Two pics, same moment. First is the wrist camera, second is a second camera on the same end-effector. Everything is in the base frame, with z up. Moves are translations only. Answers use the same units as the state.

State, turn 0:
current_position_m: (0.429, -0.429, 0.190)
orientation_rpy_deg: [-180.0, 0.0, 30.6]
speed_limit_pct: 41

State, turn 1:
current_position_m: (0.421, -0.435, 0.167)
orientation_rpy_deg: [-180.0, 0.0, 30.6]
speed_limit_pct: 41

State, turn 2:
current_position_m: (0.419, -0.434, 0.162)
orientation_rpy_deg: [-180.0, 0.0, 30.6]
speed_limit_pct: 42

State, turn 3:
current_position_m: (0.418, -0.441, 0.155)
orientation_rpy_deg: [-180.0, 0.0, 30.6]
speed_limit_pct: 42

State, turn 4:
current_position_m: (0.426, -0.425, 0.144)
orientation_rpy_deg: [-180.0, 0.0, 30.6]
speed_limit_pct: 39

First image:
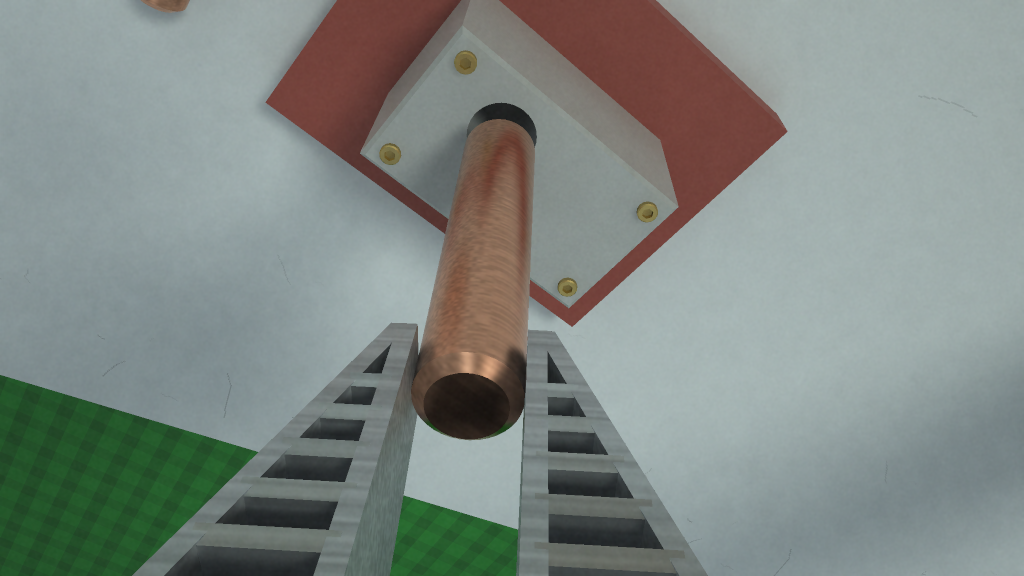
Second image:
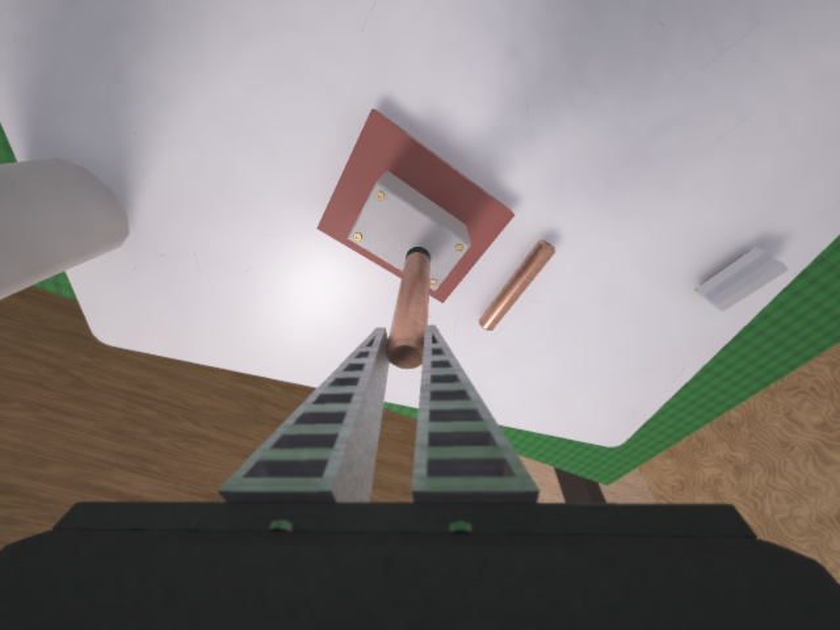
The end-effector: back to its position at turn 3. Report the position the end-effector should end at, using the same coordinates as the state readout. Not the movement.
(0.418, -0.441, 0.155)
